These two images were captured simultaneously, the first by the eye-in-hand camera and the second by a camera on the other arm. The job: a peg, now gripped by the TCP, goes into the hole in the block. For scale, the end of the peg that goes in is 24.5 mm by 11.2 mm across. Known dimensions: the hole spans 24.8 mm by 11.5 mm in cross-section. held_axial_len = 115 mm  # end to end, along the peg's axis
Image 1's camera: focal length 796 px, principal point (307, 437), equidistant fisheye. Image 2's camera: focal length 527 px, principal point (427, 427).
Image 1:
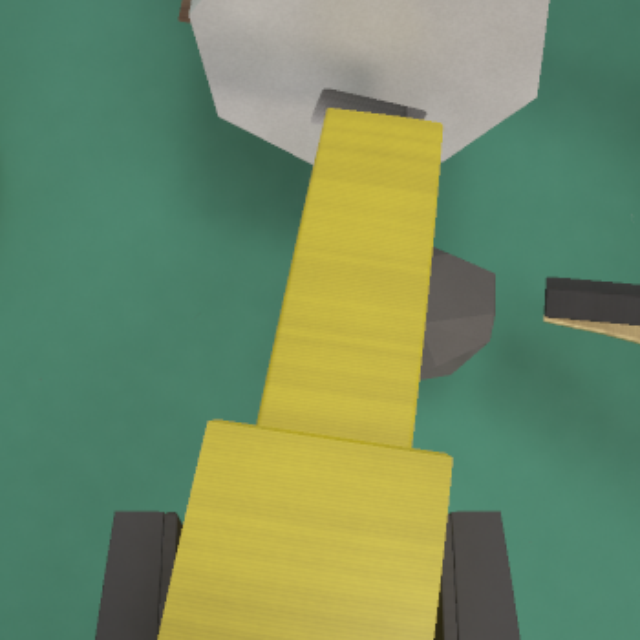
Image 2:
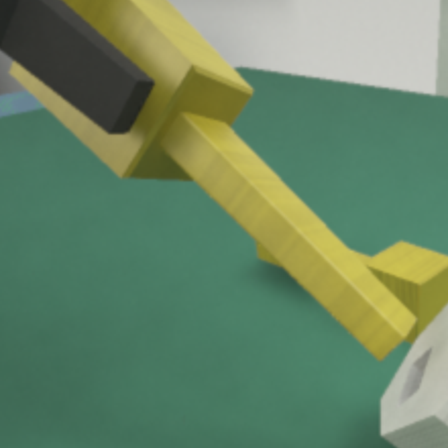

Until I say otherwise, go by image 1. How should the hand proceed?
Tilt the peg's tail end 9° right and 4° to the far side, pivoting on its tip. Roll it 16° clockwise, as seen from its tail end. Shift the peg 3.0 mm left and 6.6 mm to the far side. Then guide it straight in.
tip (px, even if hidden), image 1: (383, 132)
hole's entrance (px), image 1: (368, 116)
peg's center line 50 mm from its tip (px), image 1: (352, 324)
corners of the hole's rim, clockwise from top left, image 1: (323, 87), (428, 111), (409, 144), (308, 122)
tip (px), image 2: (399, 339)
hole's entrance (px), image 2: (414, 376)
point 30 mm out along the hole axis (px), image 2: (341, 316)
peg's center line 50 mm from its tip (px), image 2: (276, 216)
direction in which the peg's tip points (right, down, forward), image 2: [0.70, 0.68, 0.21]
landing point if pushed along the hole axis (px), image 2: (429, 364)
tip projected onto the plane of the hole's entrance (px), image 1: (379, 94)
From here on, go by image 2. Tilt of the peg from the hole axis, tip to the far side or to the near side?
near side
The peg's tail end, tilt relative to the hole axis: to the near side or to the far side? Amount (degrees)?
far side, 8°
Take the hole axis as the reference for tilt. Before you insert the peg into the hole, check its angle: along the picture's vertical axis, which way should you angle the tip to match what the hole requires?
Up
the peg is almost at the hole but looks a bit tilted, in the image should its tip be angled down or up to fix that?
its tip should be angled up.
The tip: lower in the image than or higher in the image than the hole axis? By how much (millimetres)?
higher, 5.9 mm
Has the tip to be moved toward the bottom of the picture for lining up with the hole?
yes
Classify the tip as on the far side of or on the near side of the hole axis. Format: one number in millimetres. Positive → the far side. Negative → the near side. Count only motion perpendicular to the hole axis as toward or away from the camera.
-4.3
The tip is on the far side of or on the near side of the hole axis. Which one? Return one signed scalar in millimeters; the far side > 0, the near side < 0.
-4.3
